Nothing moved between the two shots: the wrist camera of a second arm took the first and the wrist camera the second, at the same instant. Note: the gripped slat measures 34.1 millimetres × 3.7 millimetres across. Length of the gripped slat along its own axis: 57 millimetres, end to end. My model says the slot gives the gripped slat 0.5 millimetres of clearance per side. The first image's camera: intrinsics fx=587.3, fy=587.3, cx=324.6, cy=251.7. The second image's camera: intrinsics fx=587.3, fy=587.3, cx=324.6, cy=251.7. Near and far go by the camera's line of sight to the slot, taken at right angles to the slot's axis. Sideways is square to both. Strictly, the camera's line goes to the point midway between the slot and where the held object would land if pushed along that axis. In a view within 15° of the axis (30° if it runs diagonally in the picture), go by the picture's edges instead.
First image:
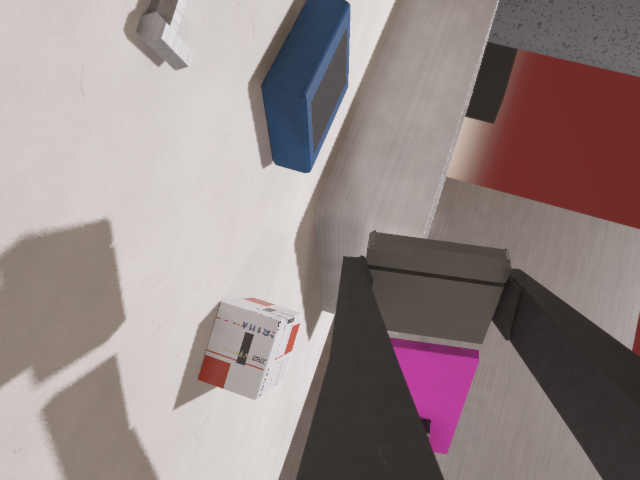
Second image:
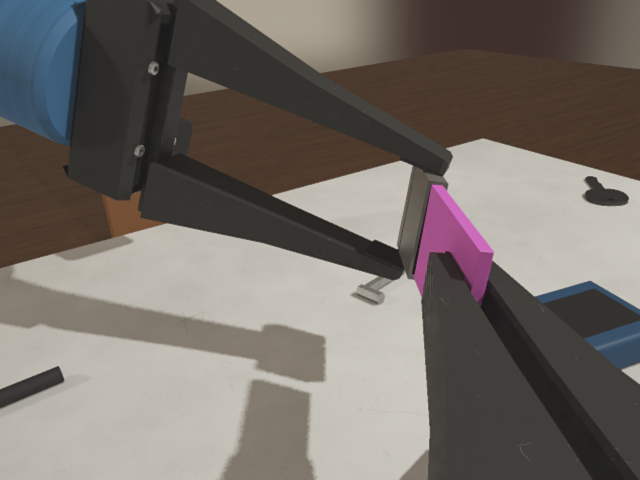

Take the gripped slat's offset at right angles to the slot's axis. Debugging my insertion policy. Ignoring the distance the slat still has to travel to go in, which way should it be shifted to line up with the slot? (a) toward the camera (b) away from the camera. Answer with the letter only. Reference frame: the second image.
b

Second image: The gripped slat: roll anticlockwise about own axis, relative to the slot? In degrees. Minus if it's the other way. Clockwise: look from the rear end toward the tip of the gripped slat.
+1

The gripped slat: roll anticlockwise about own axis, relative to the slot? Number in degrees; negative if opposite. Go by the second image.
+1

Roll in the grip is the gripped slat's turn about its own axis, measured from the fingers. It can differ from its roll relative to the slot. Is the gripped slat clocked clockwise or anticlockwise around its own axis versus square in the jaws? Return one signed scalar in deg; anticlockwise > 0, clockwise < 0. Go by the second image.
-1
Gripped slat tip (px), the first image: (423, 346)
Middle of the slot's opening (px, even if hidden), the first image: (419, 326)
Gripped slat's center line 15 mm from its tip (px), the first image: (416, 375)
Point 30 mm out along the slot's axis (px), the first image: (403, 385)
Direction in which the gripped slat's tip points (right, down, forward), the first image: [0.04, -0.74, -0.67]
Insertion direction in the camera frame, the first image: [0.07, -0.74, -0.67]
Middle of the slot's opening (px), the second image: (427, 232)
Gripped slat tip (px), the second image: (427, 233)
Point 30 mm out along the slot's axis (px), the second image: (444, 270)
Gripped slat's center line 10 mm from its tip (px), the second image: (433, 244)
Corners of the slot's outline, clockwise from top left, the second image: (431, 184), (444, 186), (423, 278), (411, 276)
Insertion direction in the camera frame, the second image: [-0.02, -0.41, 0.91]
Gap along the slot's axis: 6.9 mm
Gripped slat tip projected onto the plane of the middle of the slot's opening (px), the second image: (424, 225)
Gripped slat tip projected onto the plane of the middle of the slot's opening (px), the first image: (427, 331)

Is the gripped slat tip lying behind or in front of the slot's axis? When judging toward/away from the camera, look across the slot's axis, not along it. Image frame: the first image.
In front

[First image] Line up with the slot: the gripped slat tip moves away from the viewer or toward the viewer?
Away
